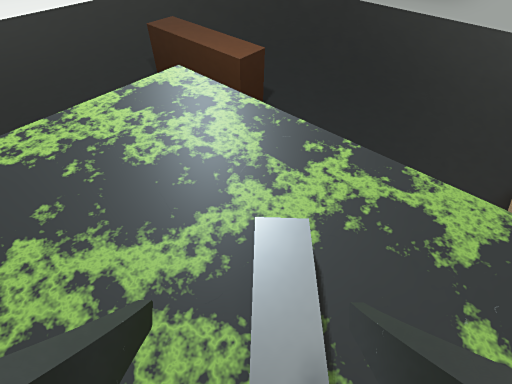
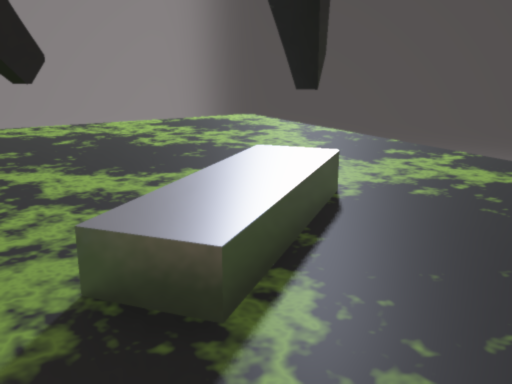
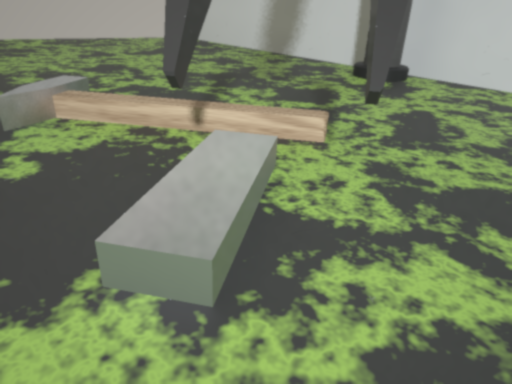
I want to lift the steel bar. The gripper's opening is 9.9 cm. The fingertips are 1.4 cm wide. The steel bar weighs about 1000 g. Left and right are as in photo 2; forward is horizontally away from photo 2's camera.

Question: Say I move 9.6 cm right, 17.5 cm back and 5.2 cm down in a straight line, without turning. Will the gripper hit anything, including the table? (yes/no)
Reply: yes
